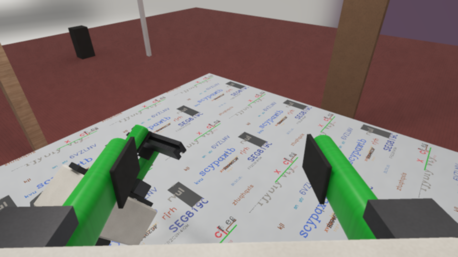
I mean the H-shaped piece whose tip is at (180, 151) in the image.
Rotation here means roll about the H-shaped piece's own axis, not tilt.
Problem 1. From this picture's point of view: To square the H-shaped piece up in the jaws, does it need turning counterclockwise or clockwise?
Counterclockwise
